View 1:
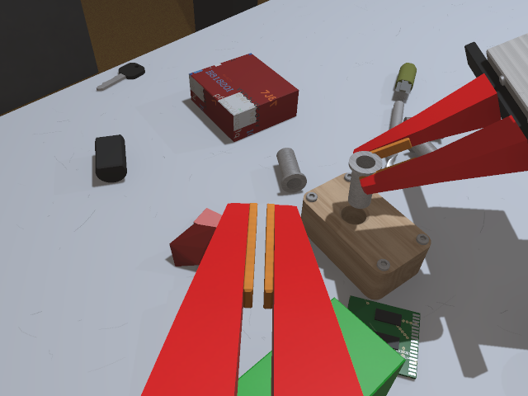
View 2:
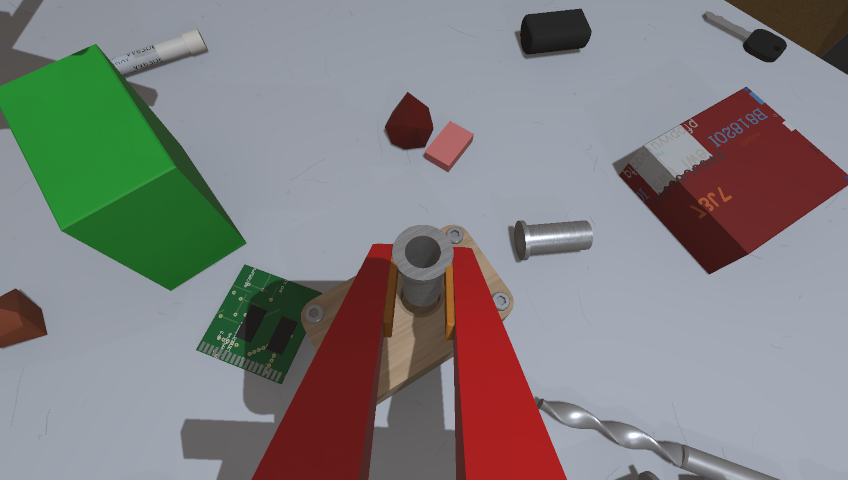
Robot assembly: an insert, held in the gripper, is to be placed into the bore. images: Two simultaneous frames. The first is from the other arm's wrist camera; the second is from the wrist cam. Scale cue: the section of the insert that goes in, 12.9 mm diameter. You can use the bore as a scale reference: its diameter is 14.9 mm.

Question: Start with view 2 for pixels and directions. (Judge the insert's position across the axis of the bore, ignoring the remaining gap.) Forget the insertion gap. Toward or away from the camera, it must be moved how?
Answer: Away from the camera

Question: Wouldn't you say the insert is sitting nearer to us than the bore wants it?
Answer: Yes

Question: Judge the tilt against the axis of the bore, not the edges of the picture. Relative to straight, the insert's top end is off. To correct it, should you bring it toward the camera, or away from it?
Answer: toward

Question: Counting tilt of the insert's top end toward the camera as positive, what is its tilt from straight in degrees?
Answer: -4°
